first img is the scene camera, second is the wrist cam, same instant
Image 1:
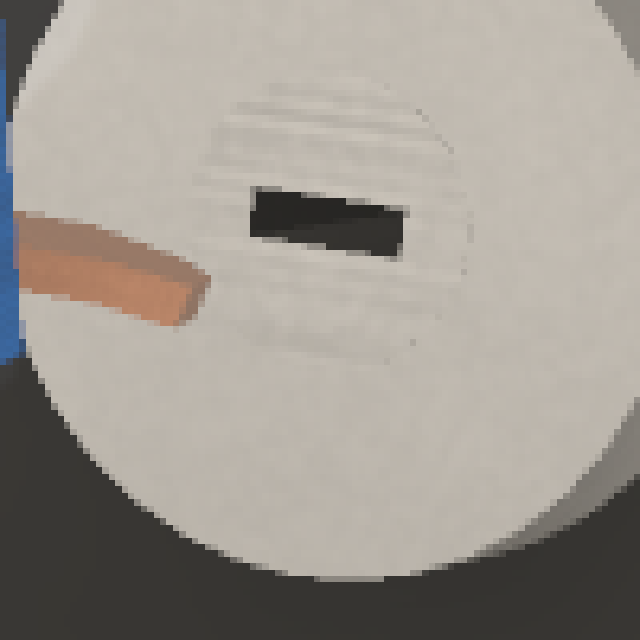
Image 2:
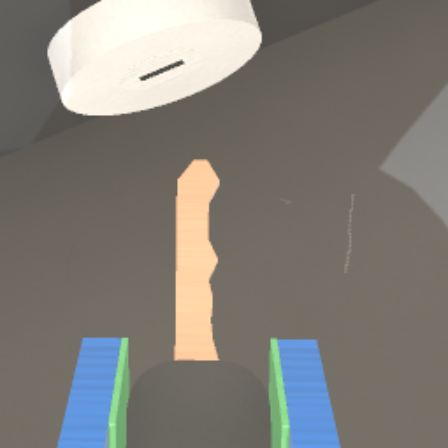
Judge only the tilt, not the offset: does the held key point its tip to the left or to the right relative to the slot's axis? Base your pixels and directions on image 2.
Right

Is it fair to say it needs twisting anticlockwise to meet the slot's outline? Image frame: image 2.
Yes

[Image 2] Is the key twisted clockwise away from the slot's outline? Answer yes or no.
Yes

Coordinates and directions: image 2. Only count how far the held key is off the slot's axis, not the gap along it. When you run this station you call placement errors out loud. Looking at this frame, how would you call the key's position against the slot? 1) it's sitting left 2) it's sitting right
2

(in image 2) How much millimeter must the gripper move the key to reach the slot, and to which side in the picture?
1 mm to the left

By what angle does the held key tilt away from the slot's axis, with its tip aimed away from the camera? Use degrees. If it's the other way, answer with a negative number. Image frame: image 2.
5

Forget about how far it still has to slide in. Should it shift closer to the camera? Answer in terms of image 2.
Yes
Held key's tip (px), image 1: [187, 287]
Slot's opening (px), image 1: [326, 222]
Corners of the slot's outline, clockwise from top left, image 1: [253, 186], [406, 208], [400, 259], [248, 235]
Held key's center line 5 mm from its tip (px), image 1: [102, 273]
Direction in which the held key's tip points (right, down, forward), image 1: [0.80, 0.13, 0.58]
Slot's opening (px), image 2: [161, 70]
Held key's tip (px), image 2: [200, 162]
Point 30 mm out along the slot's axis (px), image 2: [225, 266]
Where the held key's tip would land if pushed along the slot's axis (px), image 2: [170, 70]
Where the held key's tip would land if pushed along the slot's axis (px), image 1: [342, 262]
